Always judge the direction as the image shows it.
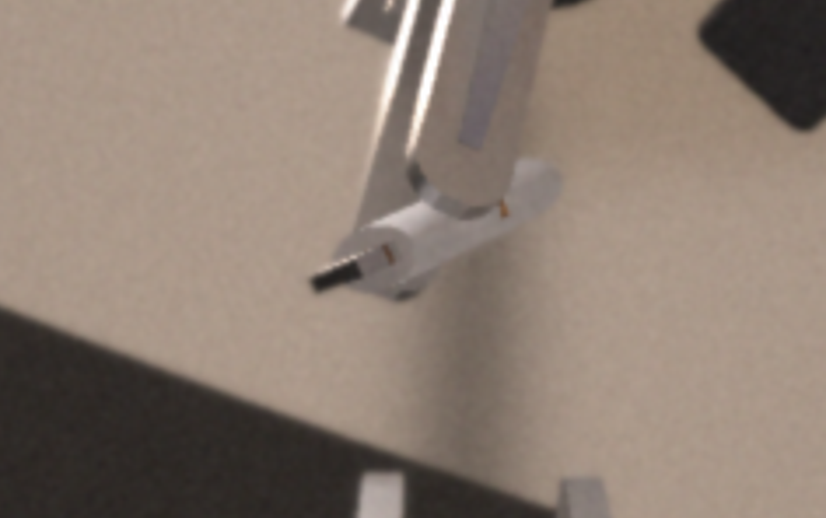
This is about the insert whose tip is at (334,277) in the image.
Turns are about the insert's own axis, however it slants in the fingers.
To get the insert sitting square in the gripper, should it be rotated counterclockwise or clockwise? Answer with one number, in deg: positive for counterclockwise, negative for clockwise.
+19
